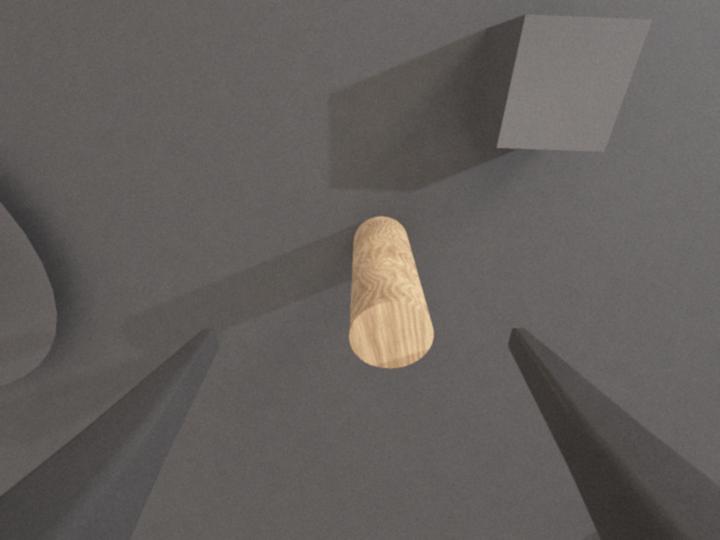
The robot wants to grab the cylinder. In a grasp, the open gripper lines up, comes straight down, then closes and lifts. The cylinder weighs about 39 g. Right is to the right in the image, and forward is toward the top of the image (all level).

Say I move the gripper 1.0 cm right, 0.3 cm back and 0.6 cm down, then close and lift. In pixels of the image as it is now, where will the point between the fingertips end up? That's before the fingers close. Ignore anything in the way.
(389, 332)

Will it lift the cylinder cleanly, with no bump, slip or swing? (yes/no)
yes
